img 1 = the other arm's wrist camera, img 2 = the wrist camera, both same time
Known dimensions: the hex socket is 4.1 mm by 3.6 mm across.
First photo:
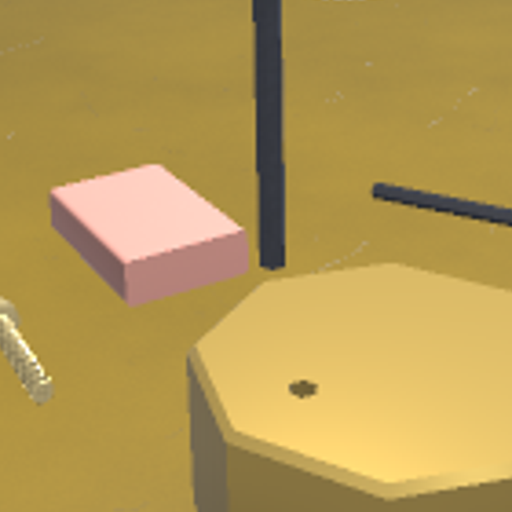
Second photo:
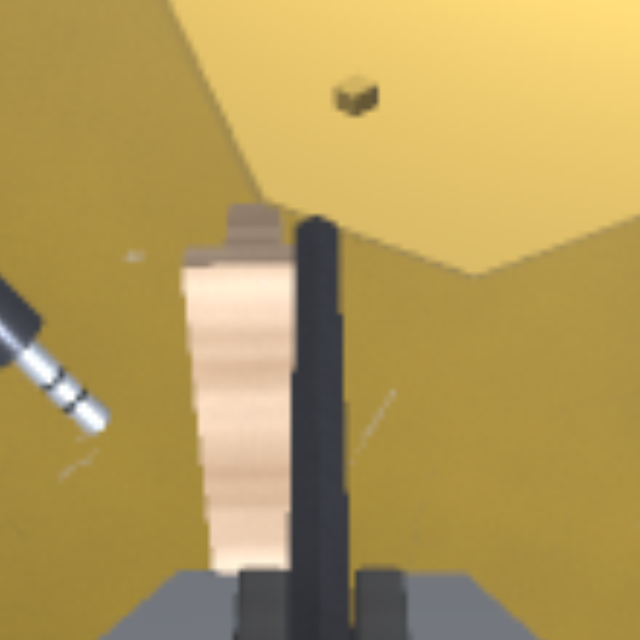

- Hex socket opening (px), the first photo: [303, 388]
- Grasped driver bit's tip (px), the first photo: [272, 264]
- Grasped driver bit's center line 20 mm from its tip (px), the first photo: [269, 113]
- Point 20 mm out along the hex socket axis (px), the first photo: [300, 248]
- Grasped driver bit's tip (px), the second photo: [316, 234]
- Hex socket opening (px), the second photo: [355, 95]
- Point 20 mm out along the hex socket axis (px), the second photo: [362, 208]
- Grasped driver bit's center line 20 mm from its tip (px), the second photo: [318, 396]
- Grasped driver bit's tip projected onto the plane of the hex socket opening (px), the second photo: [317, 124]
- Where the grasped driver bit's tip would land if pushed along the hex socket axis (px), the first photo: [276, 399]

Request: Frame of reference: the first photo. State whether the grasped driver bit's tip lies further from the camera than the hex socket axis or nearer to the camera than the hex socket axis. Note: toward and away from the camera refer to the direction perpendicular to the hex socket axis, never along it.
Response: Nearer

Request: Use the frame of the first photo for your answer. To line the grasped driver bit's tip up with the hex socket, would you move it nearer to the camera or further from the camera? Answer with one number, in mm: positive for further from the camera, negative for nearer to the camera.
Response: +2.3

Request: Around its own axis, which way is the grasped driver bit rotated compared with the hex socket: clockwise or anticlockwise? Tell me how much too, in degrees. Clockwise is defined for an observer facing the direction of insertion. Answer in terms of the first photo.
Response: Can't tell exactly from this view: somewhere between 19° clockwise and 15° anticlockwise. I'd look again from closer, or from another side.
